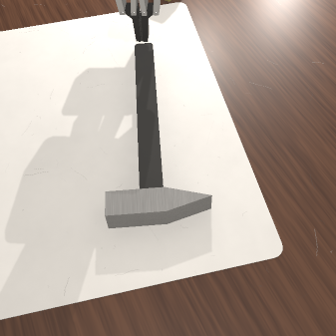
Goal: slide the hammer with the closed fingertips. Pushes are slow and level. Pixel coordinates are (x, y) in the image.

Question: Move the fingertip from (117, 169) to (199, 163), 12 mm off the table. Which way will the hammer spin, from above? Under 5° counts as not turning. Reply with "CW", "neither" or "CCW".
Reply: CW

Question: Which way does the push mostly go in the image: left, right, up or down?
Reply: right
